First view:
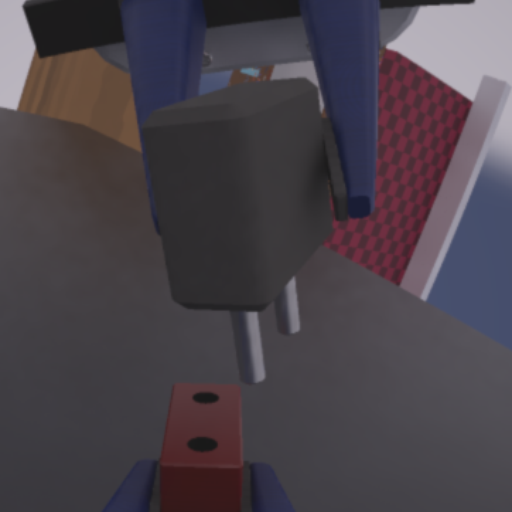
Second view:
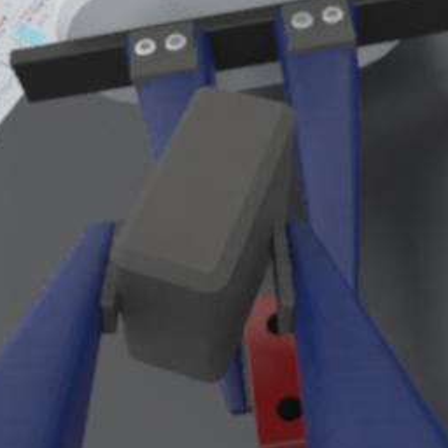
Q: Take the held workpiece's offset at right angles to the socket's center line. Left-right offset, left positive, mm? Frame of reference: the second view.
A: 11.4 mm
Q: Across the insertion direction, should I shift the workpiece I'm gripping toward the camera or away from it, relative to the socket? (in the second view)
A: I should shift it toward the camera.
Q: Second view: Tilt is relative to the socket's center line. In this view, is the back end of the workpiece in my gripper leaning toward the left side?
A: No
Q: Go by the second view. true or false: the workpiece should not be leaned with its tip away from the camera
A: false
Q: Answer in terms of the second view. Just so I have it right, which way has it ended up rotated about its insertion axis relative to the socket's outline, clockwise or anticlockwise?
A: Clockwise
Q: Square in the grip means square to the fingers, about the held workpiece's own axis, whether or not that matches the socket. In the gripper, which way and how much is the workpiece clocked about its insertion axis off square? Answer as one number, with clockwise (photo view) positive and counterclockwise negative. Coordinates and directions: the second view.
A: 19.5°
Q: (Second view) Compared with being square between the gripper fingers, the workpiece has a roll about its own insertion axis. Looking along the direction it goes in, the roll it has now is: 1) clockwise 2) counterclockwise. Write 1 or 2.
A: 1
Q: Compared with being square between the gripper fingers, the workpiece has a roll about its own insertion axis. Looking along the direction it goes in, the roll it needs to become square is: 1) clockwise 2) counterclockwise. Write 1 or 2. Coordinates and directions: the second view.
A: 2
